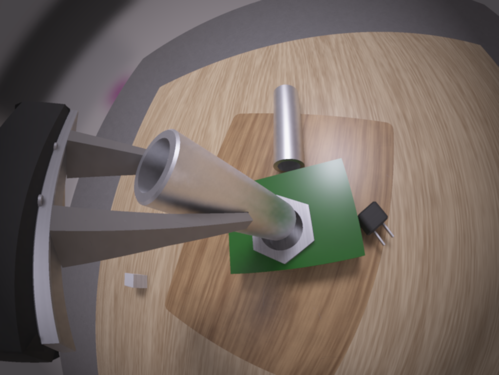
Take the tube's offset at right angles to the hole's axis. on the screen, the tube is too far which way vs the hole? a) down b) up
b
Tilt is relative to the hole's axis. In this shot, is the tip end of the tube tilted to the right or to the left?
It's tilted to the right.
